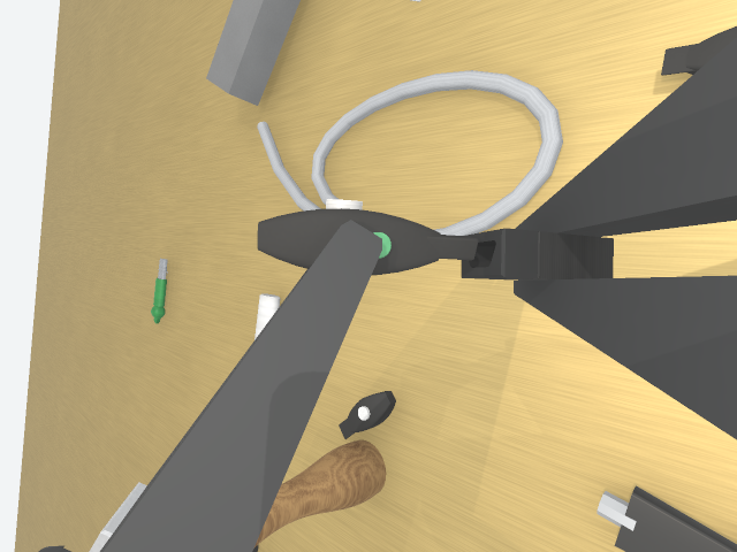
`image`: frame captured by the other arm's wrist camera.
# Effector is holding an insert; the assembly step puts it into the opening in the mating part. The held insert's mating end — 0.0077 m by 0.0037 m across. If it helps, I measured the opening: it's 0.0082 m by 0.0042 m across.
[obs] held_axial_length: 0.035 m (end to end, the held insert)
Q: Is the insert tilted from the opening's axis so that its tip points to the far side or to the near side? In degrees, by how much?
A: near side, 19°

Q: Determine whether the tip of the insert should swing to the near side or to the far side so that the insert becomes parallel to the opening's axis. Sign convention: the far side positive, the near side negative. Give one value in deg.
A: 19

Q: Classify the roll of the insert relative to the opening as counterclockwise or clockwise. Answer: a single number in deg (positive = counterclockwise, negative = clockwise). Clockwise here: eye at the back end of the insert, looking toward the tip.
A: -10

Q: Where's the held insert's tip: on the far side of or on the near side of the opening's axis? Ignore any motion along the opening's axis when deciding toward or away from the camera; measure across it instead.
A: far side

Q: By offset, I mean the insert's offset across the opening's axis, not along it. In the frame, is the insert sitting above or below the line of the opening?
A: Above

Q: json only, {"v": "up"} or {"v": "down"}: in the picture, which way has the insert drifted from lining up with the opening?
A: {"v": "up"}

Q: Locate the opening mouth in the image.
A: (480, 254)

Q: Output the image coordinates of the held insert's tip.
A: (470, 248)

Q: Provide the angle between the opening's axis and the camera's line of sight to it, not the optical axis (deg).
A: 54°

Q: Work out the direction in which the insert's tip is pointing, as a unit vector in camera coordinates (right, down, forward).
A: [1.00, 0.06, 0.05]

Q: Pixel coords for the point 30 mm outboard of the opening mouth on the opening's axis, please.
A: (302, 243)

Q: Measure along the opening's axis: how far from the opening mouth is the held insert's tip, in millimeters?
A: 1 mm

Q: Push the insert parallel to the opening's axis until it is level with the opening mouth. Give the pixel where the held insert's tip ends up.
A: (476, 248)
